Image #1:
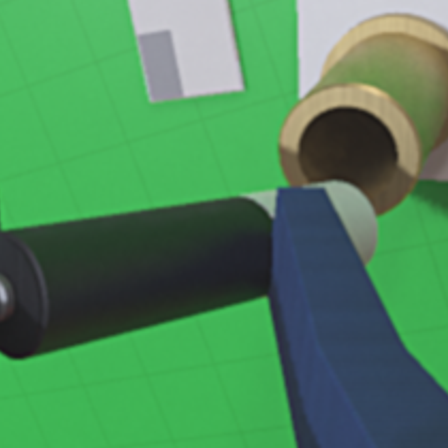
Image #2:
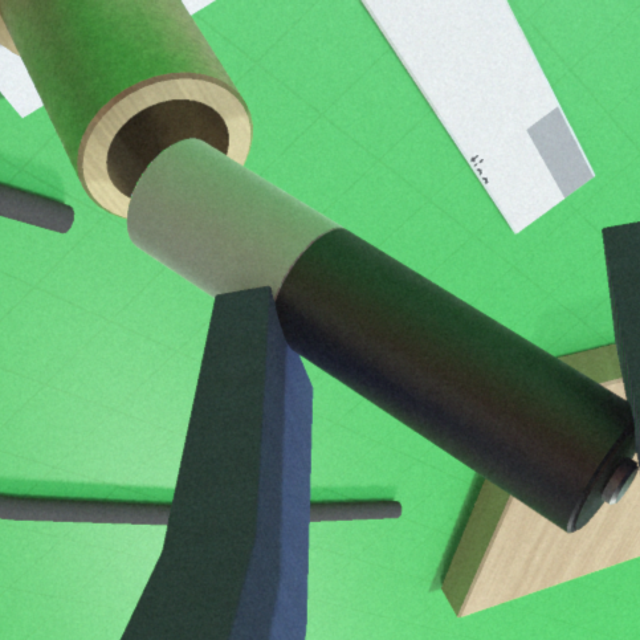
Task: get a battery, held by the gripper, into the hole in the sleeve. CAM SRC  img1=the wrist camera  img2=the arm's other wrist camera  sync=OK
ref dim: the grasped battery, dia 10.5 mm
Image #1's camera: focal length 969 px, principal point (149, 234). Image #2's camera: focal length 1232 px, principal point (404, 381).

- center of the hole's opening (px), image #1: (346, 155)
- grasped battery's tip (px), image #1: (339, 229)
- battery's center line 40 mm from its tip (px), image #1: (44, 288)
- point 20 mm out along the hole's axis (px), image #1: (303, 217)
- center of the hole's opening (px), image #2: (169, 152)
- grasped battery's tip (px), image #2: (168, 193)
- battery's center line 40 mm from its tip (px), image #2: (565, 446)
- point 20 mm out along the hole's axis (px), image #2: (250, 300)
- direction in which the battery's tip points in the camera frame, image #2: [-0.79, -0.52, 0.32]
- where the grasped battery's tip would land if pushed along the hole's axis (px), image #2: (131, 123)
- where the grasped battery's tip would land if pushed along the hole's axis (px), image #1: (357, 198)
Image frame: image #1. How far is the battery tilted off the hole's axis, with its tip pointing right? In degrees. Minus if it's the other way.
25
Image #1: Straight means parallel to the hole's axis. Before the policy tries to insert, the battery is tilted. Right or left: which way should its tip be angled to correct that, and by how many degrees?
Left, 25 degrees
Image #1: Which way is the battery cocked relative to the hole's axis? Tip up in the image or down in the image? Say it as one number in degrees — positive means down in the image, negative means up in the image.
9
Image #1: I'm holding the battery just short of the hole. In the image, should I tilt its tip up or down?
Up
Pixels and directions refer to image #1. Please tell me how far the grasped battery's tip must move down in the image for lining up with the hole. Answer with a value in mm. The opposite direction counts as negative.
-5
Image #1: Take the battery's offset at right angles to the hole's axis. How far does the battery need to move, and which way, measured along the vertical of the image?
5 mm toward the top
